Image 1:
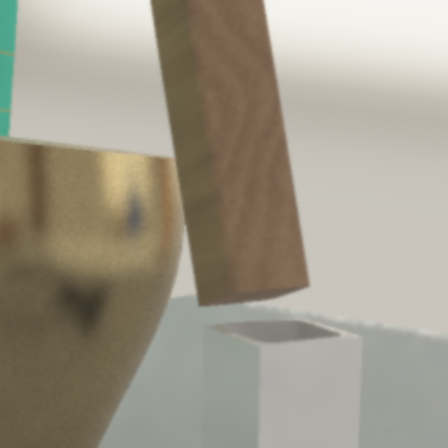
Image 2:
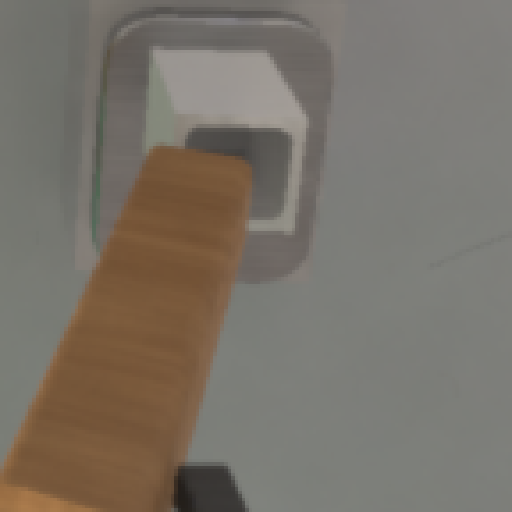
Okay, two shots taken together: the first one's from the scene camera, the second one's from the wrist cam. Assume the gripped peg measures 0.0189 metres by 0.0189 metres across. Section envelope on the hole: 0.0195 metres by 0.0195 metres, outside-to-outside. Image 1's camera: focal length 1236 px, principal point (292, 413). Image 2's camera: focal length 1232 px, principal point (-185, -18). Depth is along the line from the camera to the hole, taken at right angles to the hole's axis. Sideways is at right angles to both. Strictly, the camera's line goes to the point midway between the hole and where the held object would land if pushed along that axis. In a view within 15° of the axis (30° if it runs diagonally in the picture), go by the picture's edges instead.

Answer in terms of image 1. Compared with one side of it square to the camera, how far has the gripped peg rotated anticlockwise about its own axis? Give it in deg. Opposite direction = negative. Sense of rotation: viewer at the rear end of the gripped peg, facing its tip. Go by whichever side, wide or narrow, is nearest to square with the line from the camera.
29

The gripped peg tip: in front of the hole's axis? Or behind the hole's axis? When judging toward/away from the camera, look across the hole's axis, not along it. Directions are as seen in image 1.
Behind

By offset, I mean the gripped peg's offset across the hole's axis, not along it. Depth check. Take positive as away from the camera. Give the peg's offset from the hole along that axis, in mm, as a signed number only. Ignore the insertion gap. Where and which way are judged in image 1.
+5.8

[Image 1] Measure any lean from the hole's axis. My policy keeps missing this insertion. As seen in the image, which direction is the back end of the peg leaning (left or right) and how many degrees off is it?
Left, 10 degrees

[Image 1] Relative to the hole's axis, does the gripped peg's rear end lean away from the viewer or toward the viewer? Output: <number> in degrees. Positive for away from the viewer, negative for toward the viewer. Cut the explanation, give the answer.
15

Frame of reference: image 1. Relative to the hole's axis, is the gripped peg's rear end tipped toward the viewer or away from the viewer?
Away
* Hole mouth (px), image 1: (281, 331)
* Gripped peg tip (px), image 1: (253, 296)
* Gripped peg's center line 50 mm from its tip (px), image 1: (215, 59)
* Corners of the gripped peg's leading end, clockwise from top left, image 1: (193, 307), (234, 292), (315, 284), (271, 300)
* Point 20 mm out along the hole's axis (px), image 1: (284, 232)
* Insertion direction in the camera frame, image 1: [-0.03, 0.97, 0.26]
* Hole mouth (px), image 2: (235, 173)
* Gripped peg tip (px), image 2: (196, 196)
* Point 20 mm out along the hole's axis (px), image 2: (258, 226)
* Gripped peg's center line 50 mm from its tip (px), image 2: (142, 347)
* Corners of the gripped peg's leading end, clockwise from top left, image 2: (148, 141), (254, 160), (244, 252), (141, 230)
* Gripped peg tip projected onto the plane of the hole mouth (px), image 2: (191, 181)
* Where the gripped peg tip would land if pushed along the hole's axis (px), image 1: (253, 325)
